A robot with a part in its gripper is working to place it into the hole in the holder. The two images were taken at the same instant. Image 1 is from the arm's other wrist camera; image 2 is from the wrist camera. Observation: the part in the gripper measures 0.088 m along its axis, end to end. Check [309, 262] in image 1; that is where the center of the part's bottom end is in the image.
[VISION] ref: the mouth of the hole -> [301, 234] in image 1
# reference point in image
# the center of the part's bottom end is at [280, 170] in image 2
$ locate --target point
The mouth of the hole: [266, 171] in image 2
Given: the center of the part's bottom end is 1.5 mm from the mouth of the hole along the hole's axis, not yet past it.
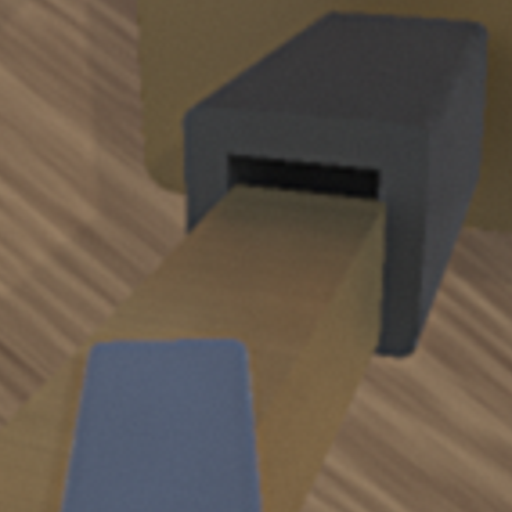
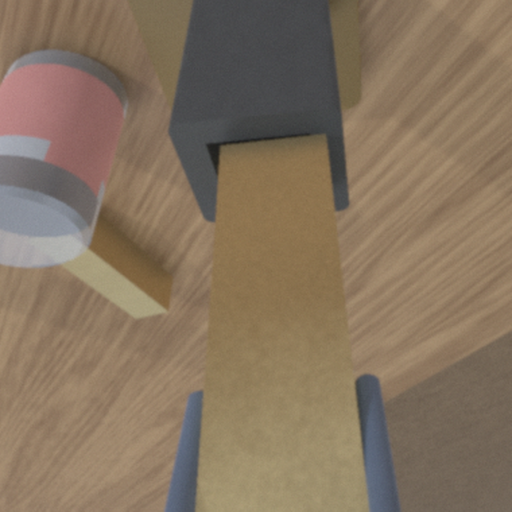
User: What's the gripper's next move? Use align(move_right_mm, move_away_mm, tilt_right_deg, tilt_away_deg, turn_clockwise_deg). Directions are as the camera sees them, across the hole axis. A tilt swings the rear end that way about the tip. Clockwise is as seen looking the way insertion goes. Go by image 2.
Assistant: align(-2.9, 2.1, -1, 0, 0)

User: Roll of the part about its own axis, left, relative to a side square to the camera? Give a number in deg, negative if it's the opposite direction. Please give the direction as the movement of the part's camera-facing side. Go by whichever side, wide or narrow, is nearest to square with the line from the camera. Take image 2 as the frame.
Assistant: 7
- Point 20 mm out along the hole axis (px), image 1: [253, 298]
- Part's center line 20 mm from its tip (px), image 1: [262, 333]
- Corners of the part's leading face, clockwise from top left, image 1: [240, 188], [382, 204], [376, 334], [243, 314]
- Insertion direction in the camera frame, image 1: [0.39, -0.34, 0.85]
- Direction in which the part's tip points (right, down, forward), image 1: [0.39, -0.36, 0.85]
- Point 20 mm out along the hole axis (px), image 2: [264, 256]
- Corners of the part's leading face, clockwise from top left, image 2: [224, 145], [322, 134], [330, 193], [242, 203]
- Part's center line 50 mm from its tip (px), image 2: [289, 447]
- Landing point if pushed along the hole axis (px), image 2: [280, 165]
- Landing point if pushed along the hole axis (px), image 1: [312, 257]

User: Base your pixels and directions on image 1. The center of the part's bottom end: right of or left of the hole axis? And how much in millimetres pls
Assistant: Right, 2 mm

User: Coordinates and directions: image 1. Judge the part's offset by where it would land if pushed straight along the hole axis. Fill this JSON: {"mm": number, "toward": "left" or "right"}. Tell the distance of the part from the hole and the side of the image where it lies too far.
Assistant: {"mm": 2, "toward": "right"}
